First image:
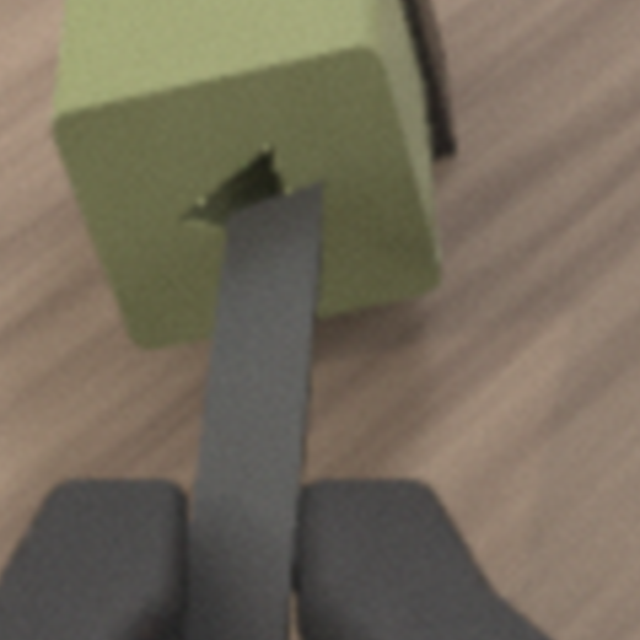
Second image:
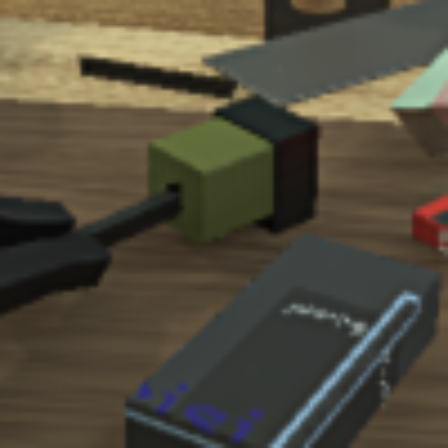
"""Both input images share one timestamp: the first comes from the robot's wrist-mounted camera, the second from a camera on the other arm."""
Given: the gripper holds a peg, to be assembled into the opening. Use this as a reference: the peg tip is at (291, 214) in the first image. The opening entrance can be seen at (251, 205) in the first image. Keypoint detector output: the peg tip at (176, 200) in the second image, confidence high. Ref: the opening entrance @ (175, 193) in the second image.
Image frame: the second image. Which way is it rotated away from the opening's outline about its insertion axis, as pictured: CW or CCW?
CW

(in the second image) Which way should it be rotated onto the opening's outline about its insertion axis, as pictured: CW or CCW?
CCW

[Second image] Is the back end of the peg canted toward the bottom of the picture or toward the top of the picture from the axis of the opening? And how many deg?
1° down

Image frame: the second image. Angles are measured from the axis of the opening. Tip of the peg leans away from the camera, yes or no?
No

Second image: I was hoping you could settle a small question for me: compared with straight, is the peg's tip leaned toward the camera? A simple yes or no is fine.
Yes

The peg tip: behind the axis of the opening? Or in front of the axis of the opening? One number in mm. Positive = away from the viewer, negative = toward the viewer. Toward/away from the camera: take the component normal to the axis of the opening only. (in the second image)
-2.3

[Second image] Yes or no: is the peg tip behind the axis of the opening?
no

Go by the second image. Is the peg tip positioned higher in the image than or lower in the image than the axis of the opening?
lower

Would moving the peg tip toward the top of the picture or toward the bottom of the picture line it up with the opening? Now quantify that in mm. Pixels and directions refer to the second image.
1.7 mm up
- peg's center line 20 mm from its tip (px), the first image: (270, 435)
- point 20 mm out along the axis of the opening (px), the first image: (251, 393)
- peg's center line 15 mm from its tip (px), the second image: (126, 221)
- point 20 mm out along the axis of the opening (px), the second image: (113, 218)
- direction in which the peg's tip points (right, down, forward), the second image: [0.80, -0.34, 0.49]
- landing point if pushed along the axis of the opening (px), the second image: (182, 197)
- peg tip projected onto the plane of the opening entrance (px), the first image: (291, 197)
